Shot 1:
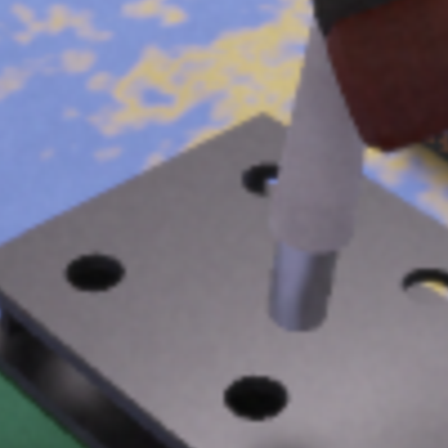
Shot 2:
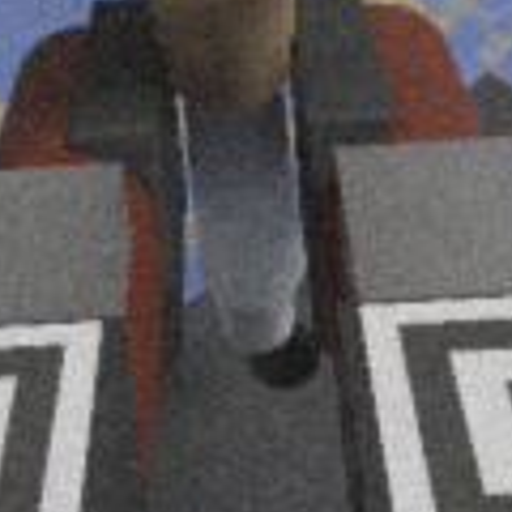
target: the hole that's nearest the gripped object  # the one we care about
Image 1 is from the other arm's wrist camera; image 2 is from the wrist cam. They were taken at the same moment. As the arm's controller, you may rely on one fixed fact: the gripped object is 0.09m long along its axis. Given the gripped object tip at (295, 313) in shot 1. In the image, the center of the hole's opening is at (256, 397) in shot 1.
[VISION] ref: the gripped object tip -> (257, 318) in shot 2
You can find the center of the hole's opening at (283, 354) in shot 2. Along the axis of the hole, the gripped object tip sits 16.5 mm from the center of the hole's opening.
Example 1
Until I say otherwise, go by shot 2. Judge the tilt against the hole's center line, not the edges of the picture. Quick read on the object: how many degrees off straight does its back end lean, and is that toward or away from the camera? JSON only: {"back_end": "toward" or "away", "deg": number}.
{"back_end": "toward", "deg": 6}
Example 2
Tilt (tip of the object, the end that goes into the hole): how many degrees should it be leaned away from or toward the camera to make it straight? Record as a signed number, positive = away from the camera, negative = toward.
-6°
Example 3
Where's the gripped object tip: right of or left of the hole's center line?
Left
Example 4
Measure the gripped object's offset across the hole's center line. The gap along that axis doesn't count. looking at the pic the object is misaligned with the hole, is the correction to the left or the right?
to the right
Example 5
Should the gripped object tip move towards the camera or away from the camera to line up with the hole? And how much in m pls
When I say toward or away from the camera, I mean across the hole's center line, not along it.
Away, 0.004 m
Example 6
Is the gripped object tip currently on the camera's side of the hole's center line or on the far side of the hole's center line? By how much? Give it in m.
Camera's side, 0.004 m
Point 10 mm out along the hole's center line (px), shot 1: (257, 341)
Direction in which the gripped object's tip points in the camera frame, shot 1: [-0.20, 0.79, 0.58]
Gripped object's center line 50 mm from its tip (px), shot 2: (226, 38)
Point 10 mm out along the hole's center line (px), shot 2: (279, 310)
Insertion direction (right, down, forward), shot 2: [0.10, 0.71, 0.70]
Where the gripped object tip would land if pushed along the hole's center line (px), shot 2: (265, 392)
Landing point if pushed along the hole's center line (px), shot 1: (291, 408)
